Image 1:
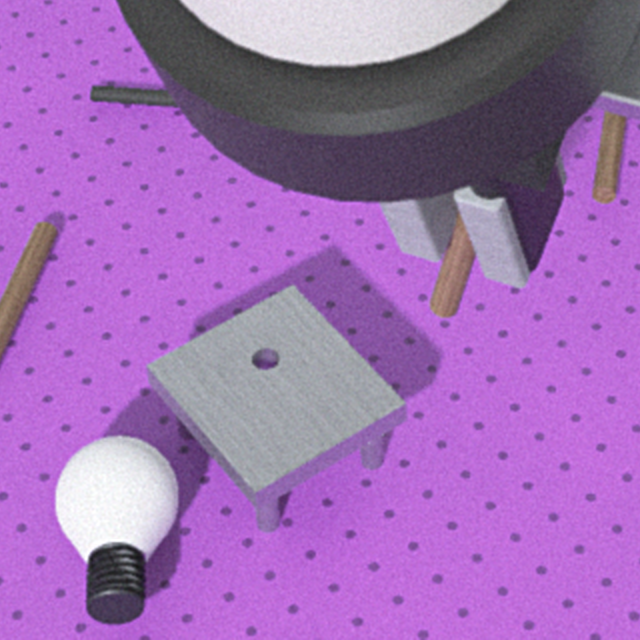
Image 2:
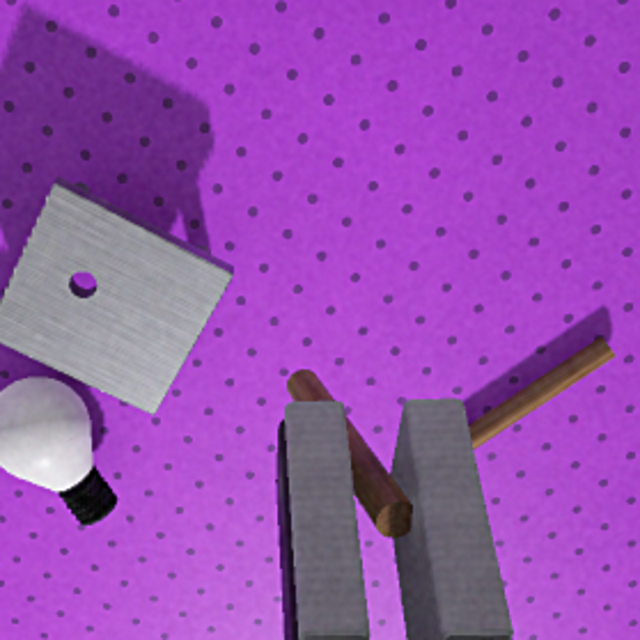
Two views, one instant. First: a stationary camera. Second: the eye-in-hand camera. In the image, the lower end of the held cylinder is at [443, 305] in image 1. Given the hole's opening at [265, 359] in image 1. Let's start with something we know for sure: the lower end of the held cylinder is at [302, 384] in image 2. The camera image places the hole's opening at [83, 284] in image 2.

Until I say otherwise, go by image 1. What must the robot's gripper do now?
Tilt the held cylinder's tail end 11 deg to the left and 6 deg further from the camera, pivoting on its leading end. Shift the held cylinder 36.6 mm to the left and 24.3 mm further from the camera. Then guide it straight in.
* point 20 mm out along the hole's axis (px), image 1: [260, 296]
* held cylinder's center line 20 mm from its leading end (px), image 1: [464, 242]
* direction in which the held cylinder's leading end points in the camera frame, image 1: [-0.18, 0.67, 0.72]
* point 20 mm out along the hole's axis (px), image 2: [70, 318]
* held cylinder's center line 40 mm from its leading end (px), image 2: [383, 501]
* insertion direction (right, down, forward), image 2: [0.04, -0.46, 0.89]
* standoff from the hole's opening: 41.4 mm
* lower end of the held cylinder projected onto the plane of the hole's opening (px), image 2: [287, 302]
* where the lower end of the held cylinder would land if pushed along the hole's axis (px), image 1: [444, 440]
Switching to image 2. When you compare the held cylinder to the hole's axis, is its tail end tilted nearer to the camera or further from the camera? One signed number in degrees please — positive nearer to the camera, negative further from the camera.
1
